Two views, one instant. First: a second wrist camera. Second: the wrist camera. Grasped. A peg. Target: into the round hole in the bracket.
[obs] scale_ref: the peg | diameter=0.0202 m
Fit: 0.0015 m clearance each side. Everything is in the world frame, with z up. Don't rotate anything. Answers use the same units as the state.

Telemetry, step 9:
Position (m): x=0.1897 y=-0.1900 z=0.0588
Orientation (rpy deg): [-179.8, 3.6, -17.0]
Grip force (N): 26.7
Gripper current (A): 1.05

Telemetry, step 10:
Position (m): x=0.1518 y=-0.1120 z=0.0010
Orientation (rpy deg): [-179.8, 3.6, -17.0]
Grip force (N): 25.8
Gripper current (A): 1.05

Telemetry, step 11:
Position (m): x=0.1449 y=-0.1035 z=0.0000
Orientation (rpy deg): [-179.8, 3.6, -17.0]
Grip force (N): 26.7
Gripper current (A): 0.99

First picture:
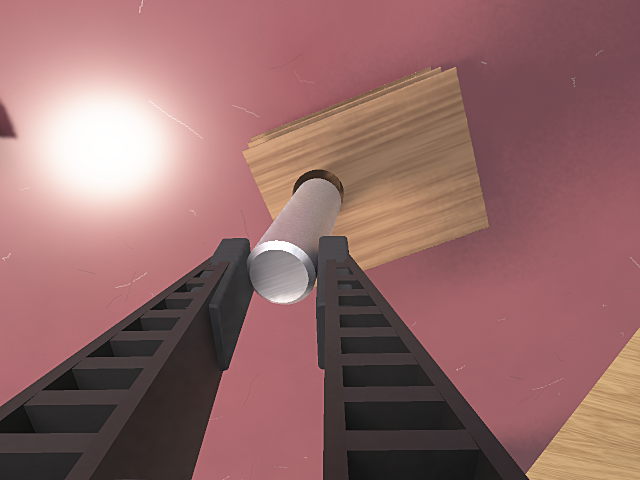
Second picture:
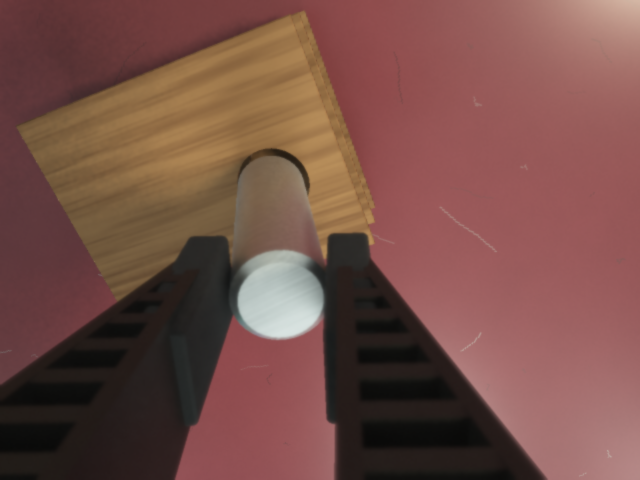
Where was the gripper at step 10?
x=0.1518 y=-0.1120 z=0.0010
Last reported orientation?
[-179.8, 3.6, -17.0]
